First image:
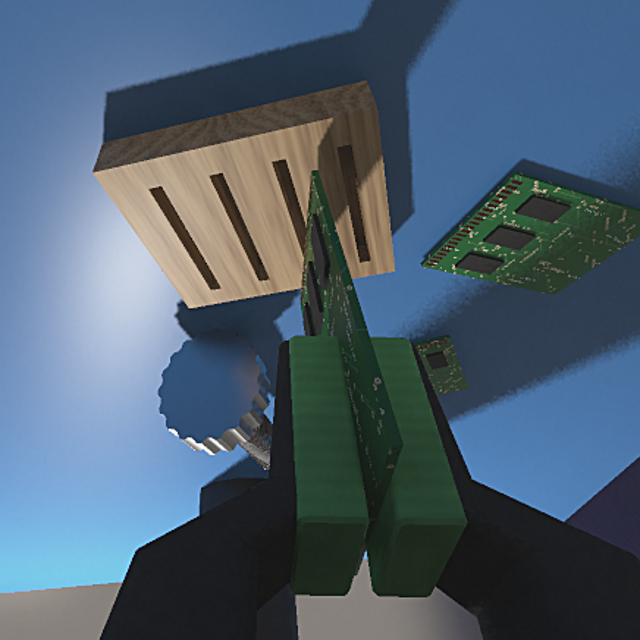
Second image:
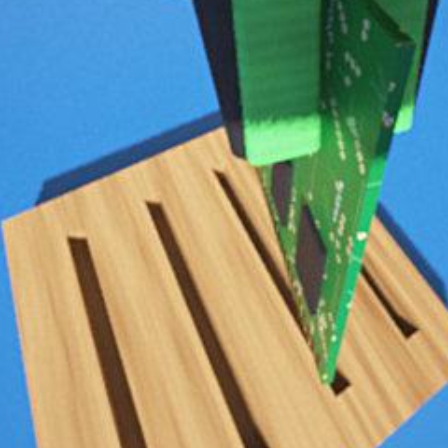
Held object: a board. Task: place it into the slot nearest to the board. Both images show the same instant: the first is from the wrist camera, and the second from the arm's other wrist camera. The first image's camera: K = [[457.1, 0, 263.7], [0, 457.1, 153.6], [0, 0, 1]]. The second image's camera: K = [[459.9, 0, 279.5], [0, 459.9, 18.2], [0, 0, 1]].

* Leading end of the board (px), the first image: [308, 242]
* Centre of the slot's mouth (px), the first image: [298, 222]
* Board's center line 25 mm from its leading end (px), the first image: [327, 327]
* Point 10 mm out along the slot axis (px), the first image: [302, 254]
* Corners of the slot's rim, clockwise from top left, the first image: [271, 161], [285, 158], [319, 270], [308, 272]
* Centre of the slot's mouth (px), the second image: [270, 259]
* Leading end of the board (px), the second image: [282, 243]
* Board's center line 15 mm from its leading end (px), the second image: [287, 187]
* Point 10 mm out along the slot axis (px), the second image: [273, 234]
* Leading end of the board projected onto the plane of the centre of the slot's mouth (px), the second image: [279, 258]
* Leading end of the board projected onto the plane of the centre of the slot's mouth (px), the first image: [305, 223]
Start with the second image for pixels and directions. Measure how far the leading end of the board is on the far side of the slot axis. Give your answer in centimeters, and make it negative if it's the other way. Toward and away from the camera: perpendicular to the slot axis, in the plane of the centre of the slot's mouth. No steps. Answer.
+0.04
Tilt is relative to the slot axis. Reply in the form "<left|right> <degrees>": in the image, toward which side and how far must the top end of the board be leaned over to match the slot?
right 2
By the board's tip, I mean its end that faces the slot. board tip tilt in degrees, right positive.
2
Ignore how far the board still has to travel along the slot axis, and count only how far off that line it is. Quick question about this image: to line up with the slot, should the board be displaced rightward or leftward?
It should be displaced leftward.
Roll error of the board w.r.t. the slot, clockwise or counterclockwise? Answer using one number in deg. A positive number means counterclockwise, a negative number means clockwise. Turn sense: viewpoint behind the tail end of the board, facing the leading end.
-16
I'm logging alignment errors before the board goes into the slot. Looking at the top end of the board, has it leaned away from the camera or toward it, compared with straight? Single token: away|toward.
away
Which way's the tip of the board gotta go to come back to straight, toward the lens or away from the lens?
Away
